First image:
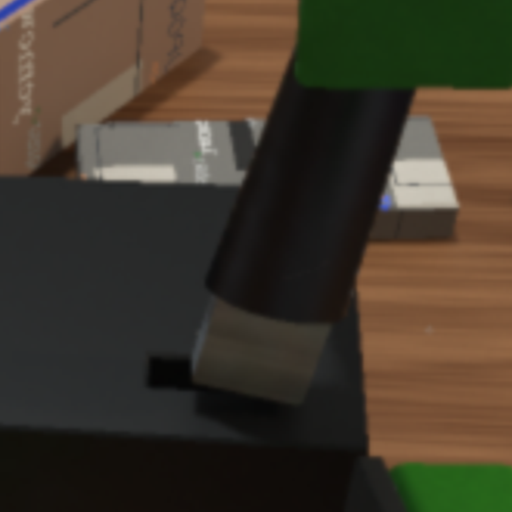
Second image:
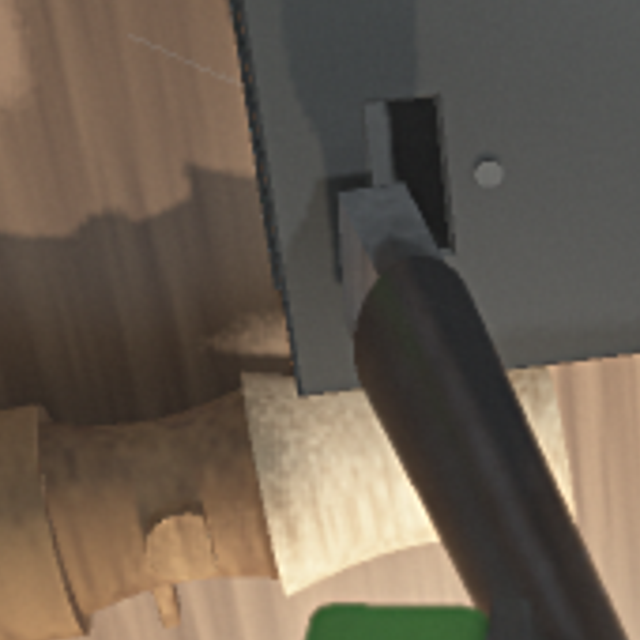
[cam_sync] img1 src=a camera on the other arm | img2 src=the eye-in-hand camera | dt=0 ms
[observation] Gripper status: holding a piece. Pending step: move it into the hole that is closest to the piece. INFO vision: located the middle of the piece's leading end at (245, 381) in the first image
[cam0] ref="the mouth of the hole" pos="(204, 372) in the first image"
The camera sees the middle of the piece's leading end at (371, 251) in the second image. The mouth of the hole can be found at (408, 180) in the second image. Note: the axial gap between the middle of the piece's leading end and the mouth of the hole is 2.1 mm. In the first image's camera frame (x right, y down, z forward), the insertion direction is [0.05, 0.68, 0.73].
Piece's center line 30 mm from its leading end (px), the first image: (336, 121)
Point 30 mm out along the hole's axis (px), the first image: (231, 139)
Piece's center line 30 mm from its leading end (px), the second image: (508, 531)
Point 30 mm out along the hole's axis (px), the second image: (467, 395)
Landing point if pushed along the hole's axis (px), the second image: (368, 237)
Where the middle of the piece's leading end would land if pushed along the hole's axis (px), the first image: (243, 396)
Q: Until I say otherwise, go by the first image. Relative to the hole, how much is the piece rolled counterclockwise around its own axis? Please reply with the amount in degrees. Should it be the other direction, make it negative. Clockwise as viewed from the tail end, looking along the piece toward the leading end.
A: -2
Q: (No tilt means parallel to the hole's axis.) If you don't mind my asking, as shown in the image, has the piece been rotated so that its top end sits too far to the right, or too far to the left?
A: Its top end sits 9° too far to the right.
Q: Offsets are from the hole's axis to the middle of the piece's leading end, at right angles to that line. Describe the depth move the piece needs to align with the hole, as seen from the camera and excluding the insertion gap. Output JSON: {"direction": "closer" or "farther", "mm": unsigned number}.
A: {"direction": "farther", "mm": 2.9}
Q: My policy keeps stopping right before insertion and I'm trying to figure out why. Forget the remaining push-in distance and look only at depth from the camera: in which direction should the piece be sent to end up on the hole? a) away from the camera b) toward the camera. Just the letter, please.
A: a
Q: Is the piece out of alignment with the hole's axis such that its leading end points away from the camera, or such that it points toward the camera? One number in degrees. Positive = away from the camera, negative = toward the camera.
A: -10
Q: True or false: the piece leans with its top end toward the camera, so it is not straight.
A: False
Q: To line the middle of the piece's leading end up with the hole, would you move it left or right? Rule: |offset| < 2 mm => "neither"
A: Left
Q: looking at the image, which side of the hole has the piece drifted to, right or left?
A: right
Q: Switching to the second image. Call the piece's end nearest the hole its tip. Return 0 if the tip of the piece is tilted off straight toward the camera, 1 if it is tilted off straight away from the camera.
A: 0
